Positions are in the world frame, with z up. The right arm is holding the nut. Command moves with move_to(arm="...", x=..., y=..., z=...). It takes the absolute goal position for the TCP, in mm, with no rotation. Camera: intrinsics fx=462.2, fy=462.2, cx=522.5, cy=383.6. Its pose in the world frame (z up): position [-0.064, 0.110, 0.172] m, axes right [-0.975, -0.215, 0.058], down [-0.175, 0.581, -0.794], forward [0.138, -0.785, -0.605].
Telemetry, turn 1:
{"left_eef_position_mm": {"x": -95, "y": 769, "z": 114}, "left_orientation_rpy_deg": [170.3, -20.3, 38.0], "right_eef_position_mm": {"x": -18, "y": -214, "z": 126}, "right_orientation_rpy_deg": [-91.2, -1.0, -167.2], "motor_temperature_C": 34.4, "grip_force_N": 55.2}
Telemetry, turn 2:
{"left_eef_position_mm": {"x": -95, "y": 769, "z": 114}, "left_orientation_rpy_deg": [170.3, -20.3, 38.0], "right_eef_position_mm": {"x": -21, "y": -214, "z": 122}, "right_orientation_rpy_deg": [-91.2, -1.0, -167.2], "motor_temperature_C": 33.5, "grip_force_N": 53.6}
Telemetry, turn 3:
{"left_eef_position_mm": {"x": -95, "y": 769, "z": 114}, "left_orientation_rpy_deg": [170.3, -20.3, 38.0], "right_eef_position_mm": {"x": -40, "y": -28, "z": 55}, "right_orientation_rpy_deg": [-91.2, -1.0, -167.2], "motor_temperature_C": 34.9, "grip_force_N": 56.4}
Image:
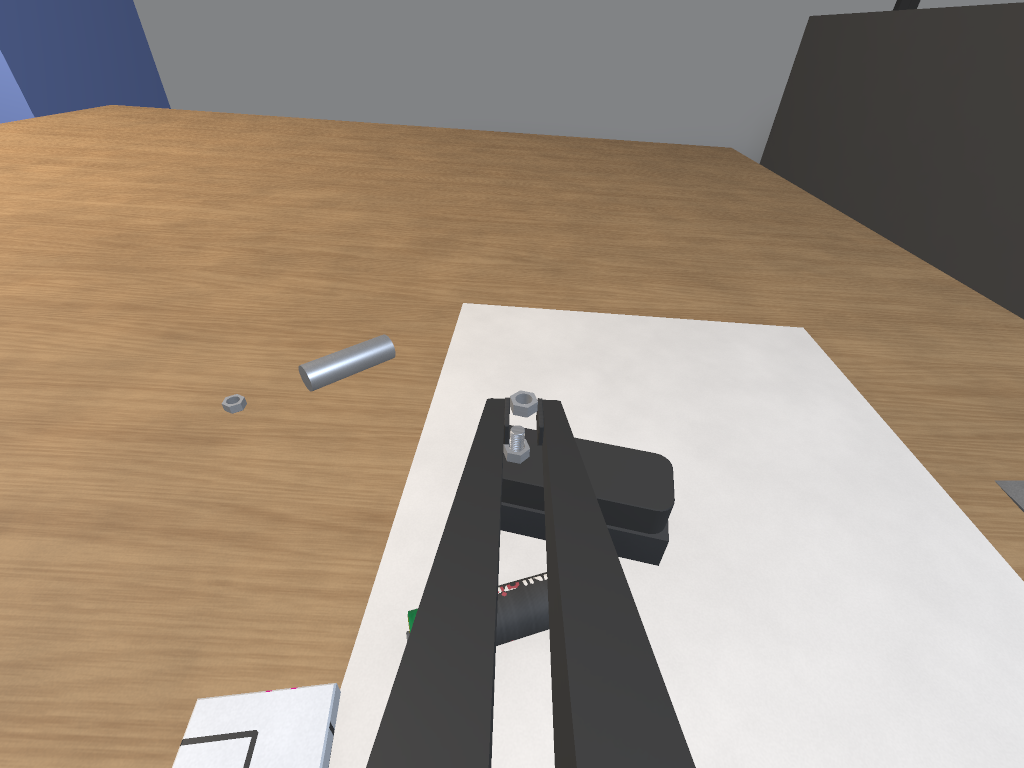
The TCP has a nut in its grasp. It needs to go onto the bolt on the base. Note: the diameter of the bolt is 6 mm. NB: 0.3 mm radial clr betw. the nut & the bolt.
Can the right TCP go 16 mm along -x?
move_to(arm="right", x=-56, y=-28, z=55)
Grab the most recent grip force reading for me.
56.4 N
